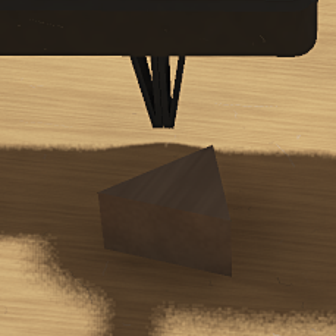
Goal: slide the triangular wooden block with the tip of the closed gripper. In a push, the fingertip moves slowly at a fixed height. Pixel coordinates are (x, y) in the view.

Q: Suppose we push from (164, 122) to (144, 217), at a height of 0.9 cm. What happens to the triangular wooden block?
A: It slides, and turns counterclockwise by about 30° (seen from above).
